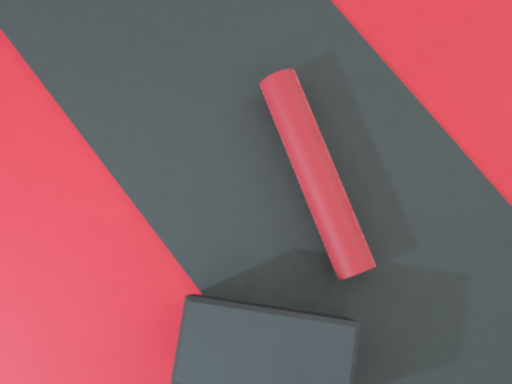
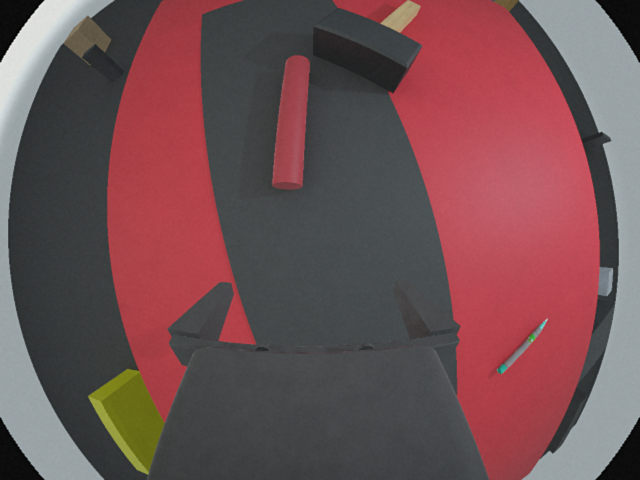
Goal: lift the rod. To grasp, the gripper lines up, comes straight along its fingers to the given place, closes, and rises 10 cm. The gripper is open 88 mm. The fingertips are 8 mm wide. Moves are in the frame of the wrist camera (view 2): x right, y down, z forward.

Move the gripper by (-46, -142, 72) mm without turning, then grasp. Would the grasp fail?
No

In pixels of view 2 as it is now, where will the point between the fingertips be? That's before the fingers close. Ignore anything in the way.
(267, 116)

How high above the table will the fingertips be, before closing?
15 mm

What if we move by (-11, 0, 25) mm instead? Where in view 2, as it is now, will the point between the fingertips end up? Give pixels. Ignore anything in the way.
(297, 280)

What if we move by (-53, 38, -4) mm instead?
(222, 349)
